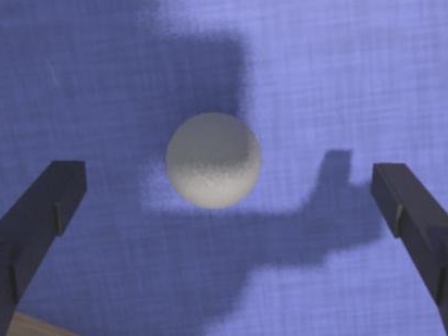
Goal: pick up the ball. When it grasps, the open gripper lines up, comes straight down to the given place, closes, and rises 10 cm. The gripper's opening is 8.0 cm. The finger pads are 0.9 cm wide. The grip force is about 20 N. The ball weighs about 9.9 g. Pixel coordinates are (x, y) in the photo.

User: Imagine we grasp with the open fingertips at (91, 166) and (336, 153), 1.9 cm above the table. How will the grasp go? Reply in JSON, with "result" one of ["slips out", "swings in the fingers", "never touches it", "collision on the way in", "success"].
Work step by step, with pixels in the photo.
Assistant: Way in: clear.
The fingers overlap it by 1.3 cm from their tips.
Width at the pads: 3.0 cm
Once gripped, the pads press on it about 10° from head-on.
Weight: about 9.9 g
Center of mass: (214, 160), 0.1 cm horizontally from the middle of where it's gripped
The pads can hold that.
Answer: {"result": "success"}
